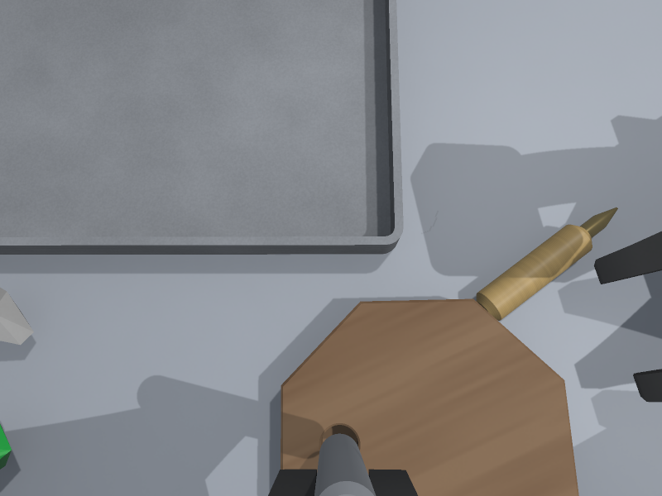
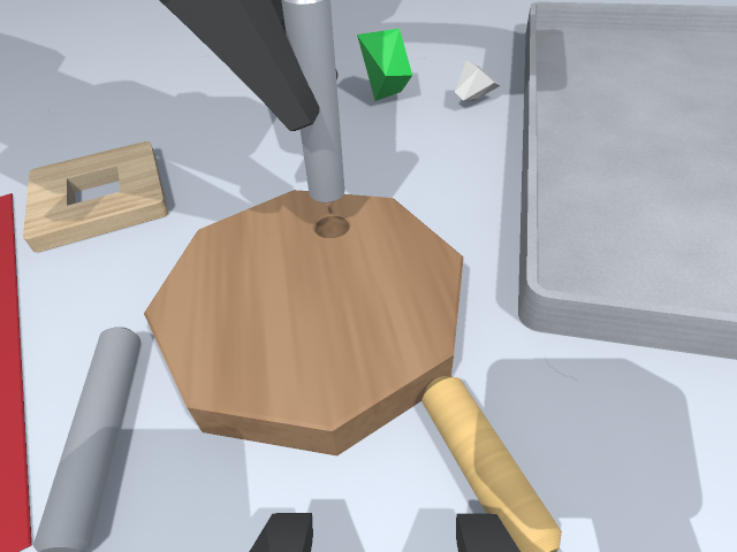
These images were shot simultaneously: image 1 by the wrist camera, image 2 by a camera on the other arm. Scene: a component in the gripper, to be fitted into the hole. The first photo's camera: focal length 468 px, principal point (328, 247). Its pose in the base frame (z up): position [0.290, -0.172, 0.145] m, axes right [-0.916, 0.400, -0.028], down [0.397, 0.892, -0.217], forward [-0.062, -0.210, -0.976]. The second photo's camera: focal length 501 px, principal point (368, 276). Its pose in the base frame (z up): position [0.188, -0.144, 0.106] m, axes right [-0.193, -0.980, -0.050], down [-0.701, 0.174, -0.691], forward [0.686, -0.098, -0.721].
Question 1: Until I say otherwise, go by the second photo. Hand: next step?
It's lined up and straight, so push it straight in.
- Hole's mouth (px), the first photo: (339, 445)
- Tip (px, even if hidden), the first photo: (339, 454)
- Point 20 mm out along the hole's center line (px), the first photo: (339, 462)
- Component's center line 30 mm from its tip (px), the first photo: (342, 484)
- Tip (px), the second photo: (327, 194)
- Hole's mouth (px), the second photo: (331, 225)
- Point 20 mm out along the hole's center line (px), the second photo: (323, 166)
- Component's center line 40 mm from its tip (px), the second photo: (311, 46)
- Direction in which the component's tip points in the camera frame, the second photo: [0.02, 0.67, 0.74]
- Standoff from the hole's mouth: 11 mm
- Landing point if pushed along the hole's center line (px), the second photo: (331, 225)
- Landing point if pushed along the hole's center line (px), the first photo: (339, 445)
